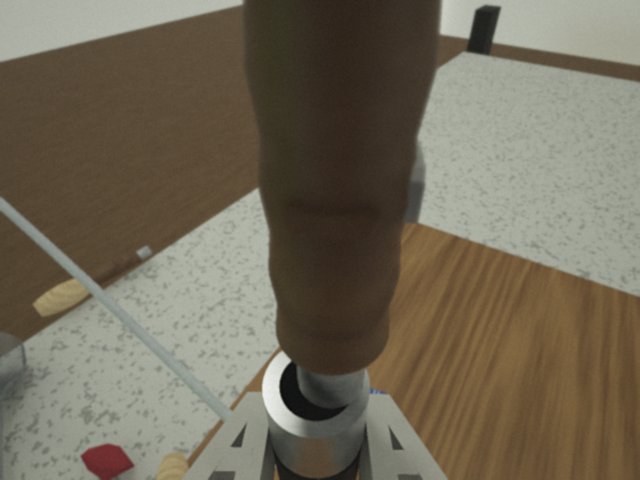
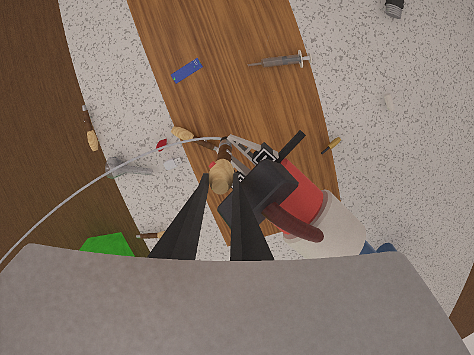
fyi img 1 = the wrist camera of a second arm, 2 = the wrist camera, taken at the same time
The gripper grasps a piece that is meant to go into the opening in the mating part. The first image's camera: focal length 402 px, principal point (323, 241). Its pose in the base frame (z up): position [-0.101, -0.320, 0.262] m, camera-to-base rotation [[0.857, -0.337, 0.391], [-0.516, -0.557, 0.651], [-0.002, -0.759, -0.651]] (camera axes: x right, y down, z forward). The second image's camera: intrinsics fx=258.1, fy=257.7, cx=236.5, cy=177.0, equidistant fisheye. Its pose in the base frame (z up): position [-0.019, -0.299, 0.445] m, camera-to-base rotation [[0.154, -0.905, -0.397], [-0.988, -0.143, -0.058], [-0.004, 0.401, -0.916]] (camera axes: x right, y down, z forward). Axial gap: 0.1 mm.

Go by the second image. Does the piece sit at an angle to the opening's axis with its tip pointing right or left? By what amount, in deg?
0 deg
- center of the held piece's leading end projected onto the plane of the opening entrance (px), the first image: (330, 378)
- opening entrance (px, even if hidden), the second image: (225, 148)
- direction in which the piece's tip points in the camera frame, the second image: [0.00, -0.40, 0.92]
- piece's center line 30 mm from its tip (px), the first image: (337, 136)
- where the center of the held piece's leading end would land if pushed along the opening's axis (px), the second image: (225, 147)
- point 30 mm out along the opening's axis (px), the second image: (223, 159)
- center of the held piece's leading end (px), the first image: (330, 378)
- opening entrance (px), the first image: (316, 383)
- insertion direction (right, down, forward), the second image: [0.00, -0.40, 0.92]
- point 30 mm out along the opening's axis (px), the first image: (313, 143)
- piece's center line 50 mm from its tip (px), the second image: (222, 166)
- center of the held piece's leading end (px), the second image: (225, 147)
